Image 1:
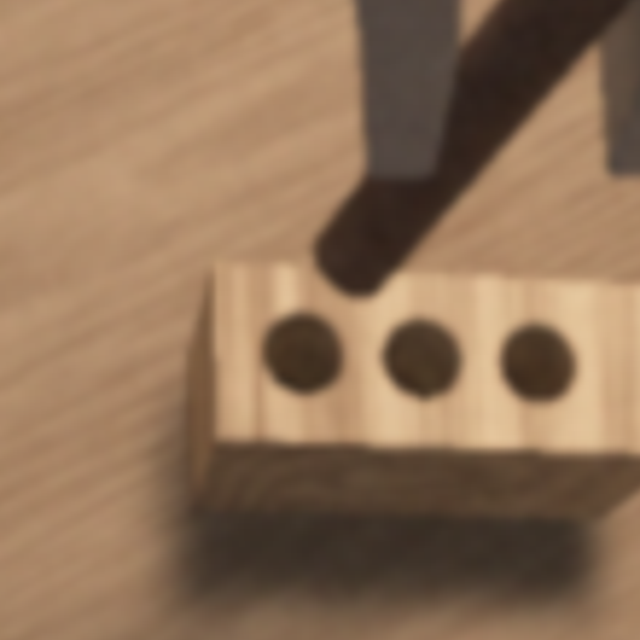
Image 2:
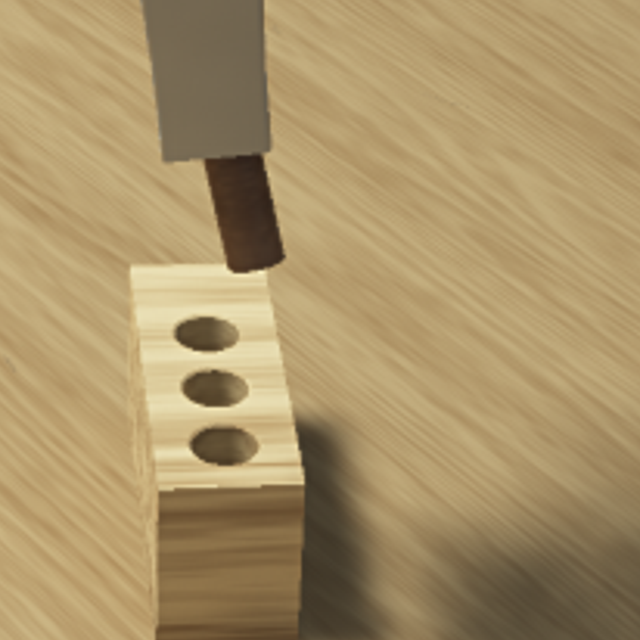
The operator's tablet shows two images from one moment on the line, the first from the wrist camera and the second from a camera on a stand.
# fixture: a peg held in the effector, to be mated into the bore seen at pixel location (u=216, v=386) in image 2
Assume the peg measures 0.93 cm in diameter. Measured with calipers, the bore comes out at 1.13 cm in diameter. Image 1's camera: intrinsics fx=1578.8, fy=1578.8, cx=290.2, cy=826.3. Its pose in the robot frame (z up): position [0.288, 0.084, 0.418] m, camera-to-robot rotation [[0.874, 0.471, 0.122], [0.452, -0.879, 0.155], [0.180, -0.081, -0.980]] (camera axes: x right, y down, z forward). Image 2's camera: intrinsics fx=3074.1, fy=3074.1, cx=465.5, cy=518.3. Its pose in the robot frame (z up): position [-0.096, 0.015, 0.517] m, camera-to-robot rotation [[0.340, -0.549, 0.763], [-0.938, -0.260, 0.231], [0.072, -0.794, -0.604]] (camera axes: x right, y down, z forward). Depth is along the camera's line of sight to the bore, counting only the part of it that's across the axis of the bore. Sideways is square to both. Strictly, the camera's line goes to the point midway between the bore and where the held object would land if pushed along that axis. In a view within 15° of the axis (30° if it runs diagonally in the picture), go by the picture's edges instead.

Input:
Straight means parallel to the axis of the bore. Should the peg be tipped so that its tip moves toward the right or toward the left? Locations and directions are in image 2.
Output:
Its tip should move toward the left.
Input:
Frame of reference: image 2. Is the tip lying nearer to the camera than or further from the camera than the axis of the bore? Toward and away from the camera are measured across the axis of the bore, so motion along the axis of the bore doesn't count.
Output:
Nearer
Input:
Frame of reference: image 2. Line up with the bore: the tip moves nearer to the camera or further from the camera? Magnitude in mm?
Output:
Further, 17.9 mm
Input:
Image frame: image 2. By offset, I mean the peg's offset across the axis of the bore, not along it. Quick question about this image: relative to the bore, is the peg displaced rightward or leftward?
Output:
It's displaced rightward.
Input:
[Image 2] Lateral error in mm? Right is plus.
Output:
6.0 mm
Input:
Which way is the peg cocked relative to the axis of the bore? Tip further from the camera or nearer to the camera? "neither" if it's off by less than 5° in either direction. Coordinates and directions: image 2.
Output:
Nearer
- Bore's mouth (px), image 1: (422, 358)
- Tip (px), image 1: (349, 262)
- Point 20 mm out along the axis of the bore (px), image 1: (465, 298)
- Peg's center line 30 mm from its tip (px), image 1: (501, 75)
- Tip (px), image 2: (256, 262)
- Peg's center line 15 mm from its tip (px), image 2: (236, 172)
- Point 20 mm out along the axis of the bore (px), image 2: (218, 288)
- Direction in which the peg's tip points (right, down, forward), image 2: [0.19, 0.91, 0.37]
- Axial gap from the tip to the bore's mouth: 36.7 mm
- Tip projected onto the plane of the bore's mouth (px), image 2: (249, 450)
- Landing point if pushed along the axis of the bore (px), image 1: (289, 381)
